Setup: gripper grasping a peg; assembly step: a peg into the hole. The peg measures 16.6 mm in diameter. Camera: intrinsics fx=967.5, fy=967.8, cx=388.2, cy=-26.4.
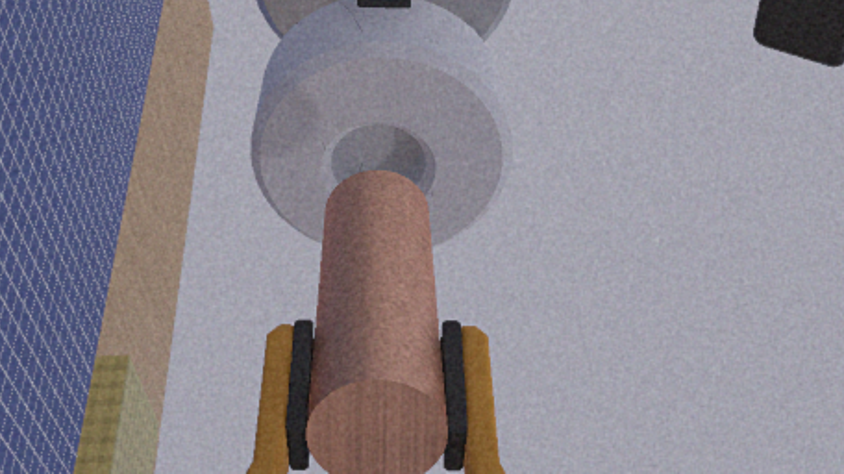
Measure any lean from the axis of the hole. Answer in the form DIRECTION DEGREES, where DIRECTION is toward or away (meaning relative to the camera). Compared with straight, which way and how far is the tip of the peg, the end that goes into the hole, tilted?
away 5.1
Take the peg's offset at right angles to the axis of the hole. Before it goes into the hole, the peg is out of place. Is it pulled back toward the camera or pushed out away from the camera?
Pulled back
